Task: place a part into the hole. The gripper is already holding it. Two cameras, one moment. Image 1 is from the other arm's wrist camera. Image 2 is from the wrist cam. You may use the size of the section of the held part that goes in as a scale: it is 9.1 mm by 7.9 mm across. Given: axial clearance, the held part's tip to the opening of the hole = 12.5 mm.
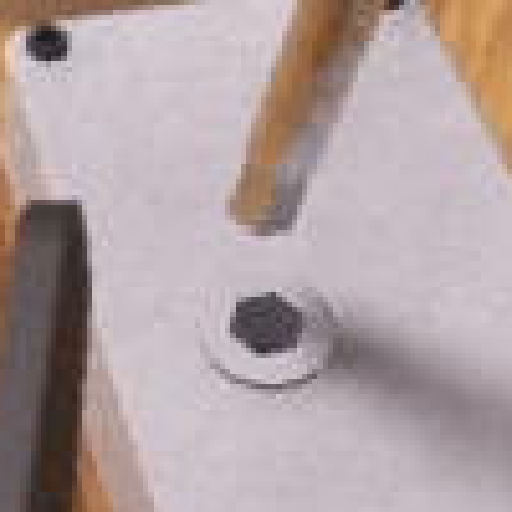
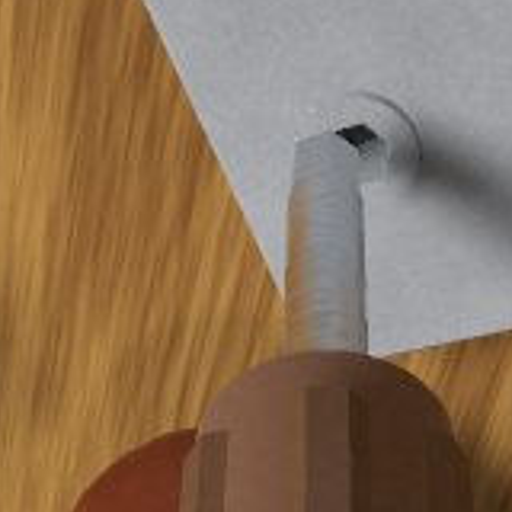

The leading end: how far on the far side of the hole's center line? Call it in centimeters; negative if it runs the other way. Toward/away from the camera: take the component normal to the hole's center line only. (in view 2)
-0.65
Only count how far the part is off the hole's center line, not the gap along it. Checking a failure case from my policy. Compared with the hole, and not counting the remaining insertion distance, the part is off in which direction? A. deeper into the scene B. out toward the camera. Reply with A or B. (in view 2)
B
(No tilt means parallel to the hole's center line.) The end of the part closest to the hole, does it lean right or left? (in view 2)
It leans left.
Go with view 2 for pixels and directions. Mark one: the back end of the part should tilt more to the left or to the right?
left
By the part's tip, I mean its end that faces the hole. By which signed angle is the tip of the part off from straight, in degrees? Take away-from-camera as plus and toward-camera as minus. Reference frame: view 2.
+3°
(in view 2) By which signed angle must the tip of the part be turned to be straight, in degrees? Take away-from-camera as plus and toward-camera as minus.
-3°
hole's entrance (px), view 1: (267, 324)
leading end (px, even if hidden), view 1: (259, 211)
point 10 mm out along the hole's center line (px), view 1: (278, 273)
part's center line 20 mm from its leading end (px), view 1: (304, 96)
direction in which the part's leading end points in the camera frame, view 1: [-0.28, 0.72, 0.63]
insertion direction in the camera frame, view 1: [-0.17, 0.71, 0.68]
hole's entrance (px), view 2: (356, 156)
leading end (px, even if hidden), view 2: (324, 160)
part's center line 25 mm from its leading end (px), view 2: (325, 277)
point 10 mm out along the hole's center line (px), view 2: (348, 199)
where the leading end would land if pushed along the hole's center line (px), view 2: (336, 106)
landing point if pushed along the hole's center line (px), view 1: (246, 275)
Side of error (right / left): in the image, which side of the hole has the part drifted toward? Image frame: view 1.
Left
